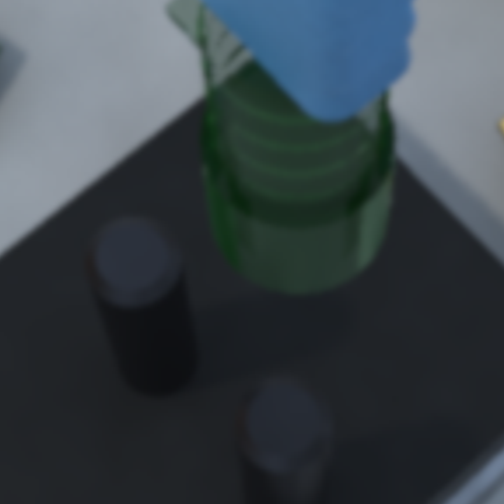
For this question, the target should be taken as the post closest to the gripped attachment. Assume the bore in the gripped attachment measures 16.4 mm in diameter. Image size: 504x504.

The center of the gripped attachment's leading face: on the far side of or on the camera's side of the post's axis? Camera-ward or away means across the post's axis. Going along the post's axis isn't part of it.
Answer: Far side

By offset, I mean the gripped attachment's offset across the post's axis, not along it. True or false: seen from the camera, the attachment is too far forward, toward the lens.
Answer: False

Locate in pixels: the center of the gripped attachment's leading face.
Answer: (299, 210)

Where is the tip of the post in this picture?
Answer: (283, 420)

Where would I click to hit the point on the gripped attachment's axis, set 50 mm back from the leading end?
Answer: (297, 11)

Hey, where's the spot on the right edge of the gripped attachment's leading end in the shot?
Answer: (387, 209)

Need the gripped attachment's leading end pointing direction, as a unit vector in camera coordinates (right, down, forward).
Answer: [-0.06, 0.36, 0.93]

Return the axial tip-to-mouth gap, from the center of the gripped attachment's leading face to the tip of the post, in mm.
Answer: 61.5 mm

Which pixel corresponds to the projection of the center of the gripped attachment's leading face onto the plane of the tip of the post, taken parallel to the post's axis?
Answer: (298, 360)

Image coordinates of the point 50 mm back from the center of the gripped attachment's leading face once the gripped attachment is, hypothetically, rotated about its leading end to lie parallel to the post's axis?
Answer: (299, 11)

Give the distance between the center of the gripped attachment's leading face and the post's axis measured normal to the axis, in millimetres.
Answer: 9.8 mm
